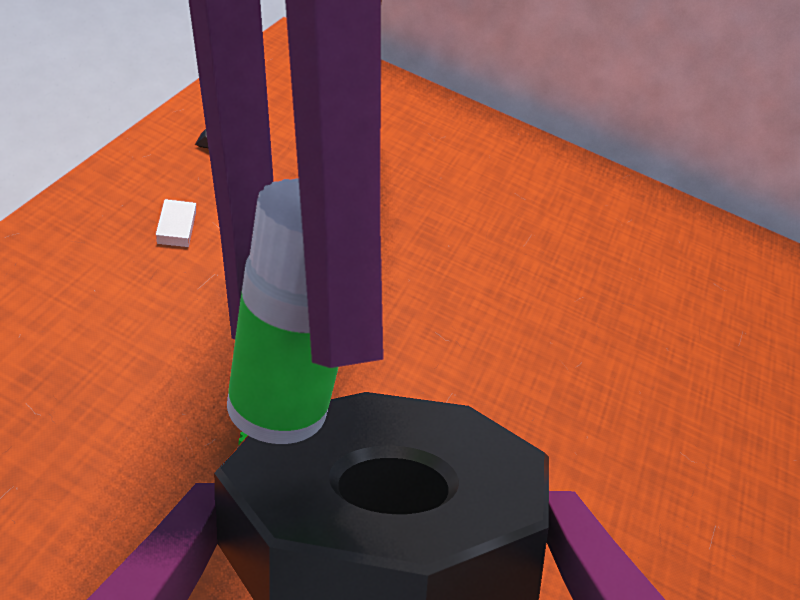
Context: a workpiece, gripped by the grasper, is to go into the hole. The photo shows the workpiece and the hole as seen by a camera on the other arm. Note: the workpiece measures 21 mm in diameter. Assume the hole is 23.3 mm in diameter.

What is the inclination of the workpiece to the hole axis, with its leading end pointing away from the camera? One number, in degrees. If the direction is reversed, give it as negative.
+19

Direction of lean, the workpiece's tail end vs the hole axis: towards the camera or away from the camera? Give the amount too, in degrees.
19° towards

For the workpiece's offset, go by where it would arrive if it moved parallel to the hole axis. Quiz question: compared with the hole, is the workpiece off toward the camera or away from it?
Away from it

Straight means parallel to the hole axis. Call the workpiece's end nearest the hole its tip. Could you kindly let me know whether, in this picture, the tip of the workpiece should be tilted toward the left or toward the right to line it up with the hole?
The tip should be tilted toward the right.

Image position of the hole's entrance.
[394, 477]

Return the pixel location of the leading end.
[276, 412]

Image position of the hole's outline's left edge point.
[338, 476]

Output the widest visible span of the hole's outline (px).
111

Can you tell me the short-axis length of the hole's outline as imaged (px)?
58

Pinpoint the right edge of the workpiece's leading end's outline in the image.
[315, 418]

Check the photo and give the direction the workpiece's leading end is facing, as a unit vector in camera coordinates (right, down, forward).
[-0.23, 0.79, 0.57]

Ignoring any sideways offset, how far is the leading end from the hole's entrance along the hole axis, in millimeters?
10.2 mm

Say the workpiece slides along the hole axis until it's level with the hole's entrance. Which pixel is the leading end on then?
[276, 455]

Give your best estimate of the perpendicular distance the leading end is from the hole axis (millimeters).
26.6
